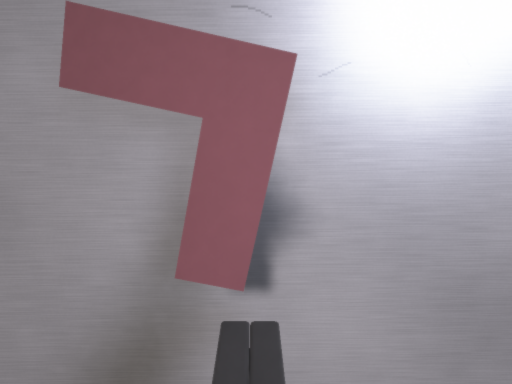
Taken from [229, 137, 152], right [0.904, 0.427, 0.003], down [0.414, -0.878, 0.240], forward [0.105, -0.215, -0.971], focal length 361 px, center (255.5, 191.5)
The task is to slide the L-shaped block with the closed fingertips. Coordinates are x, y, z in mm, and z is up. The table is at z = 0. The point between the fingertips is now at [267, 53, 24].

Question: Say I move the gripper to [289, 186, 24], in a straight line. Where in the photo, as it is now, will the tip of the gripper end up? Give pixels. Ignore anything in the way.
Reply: [480, 44]

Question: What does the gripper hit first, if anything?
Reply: Nothing

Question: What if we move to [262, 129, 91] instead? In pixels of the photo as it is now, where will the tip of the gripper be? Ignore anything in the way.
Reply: [402, 223]
